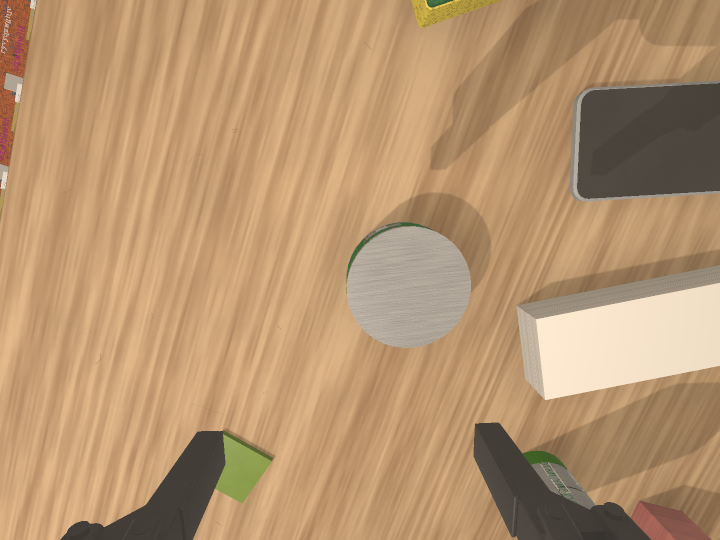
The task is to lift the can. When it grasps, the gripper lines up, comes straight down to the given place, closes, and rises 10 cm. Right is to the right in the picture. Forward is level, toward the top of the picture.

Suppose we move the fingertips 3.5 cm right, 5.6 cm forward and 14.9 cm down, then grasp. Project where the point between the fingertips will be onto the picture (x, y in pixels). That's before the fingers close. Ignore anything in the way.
(397, 235)

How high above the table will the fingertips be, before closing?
2.3 cm

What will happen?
It slips out as the fingers close.

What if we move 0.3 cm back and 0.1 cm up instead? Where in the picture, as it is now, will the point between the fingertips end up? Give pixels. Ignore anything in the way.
(350, 452)

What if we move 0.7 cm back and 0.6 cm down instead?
(350, 451)

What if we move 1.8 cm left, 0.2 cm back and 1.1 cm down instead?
(304, 430)
